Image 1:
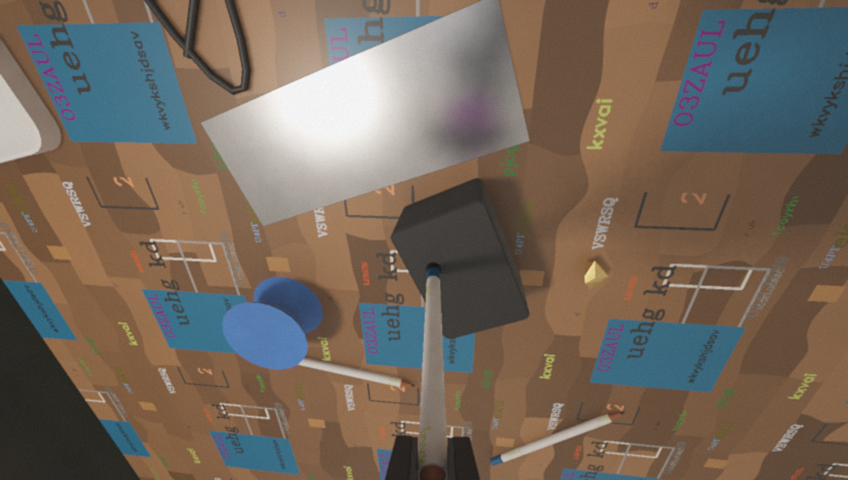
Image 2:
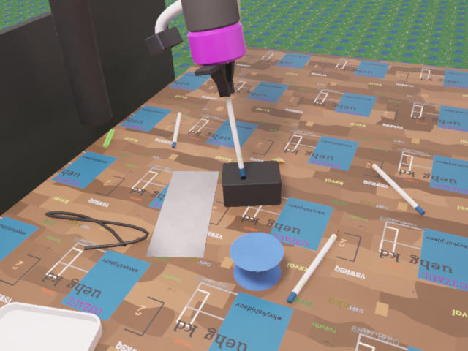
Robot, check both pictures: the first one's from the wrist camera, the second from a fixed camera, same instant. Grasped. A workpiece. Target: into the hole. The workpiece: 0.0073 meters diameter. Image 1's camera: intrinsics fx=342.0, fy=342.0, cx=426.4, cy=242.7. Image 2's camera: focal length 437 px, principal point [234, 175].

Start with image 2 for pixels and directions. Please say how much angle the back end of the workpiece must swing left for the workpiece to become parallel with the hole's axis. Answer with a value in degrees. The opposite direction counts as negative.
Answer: -8

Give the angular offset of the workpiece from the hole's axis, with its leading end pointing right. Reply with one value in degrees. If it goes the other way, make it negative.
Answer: 8

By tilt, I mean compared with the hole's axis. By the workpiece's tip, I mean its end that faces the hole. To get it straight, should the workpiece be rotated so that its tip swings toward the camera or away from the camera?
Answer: Away from the camera

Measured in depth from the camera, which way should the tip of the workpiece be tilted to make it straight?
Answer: Away from the camera
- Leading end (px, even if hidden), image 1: [433, 272]
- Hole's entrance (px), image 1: [433, 269]
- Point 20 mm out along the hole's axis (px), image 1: [430, 288]
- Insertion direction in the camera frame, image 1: [0.11, -0.46, 0.88]
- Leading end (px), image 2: [243, 175]
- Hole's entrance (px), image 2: [243, 177]
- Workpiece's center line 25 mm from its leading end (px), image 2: [240, 160]
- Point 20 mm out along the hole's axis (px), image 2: [242, 166]
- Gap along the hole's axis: 3.6 mm
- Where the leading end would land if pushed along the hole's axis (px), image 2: [243, 177]
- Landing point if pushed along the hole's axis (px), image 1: [433, 269]
